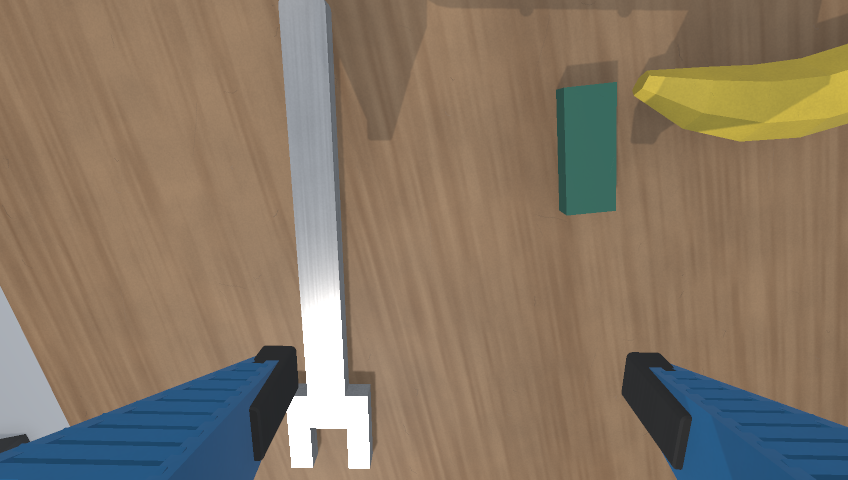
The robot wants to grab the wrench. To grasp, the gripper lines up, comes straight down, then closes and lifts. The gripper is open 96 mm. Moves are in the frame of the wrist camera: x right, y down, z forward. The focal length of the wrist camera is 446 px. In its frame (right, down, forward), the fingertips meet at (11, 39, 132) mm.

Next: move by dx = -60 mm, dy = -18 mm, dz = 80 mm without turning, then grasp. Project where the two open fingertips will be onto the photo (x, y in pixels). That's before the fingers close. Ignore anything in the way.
(219, 281) and (421, 284)

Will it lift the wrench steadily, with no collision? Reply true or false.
true

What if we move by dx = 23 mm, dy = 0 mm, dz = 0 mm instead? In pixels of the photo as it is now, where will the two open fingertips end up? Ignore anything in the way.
(376, 367) and (702, 373)

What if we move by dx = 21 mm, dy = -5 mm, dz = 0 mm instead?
(369, 350) and (695, 356)

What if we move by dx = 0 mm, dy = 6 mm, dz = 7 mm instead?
(304, 379) and (612, 385)

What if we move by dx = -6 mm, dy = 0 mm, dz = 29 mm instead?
(303, 344) and (569, 349)
